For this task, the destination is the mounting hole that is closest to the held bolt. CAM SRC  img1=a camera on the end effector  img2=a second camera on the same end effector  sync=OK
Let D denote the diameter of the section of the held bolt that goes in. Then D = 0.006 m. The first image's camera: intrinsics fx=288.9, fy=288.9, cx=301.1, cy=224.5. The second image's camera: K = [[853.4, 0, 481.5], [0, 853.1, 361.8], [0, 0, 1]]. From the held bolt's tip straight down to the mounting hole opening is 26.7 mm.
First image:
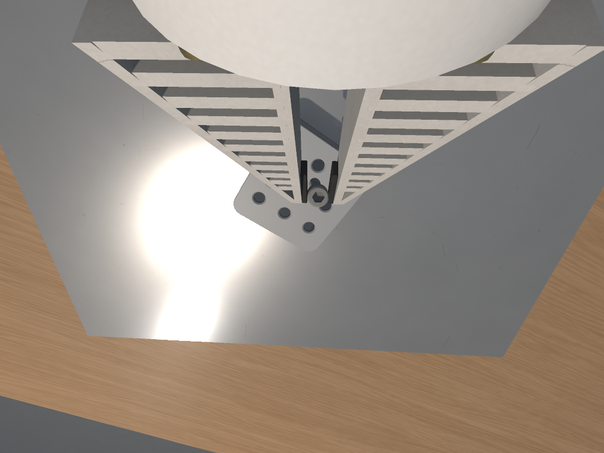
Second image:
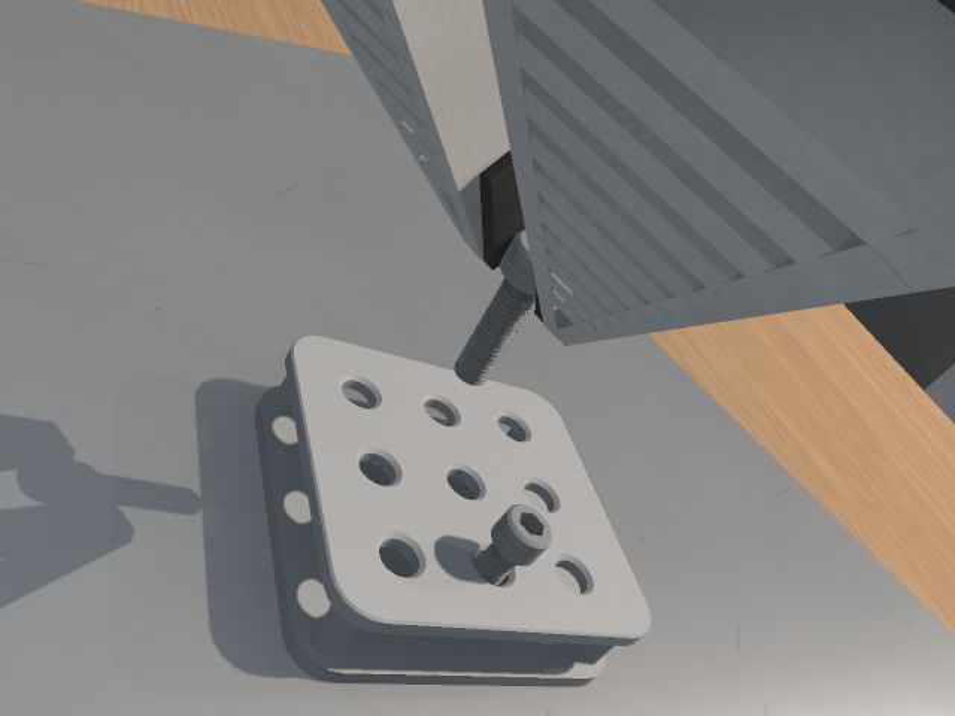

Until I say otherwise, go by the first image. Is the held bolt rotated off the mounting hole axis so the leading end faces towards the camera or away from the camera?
away
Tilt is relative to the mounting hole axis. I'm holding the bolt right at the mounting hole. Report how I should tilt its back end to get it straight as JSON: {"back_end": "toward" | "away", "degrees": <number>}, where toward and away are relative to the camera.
{"back_end": "away", "degrees": 8}
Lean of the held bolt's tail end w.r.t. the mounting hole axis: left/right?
right
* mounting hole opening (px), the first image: [318, 165]
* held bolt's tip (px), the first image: [314, 183]
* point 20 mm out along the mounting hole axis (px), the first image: [319, 177]
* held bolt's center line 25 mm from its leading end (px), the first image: [317, 196]
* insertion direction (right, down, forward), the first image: [0.02, -0.48, 0.87]
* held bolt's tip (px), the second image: [469, 373]
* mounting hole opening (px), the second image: [379, 466]
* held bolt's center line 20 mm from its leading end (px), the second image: [523, 283]
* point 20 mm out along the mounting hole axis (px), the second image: [435, 391]
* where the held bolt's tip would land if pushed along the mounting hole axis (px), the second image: [392, 475]
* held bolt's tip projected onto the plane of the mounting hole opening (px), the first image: [313, 167]
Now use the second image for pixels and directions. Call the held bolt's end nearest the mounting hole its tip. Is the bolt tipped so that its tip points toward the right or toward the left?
Its tip points toward the right.
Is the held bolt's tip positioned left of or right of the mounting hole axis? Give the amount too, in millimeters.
right, 3 mm
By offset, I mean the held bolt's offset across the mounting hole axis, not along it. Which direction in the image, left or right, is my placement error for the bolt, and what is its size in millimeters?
Right, 3 mm
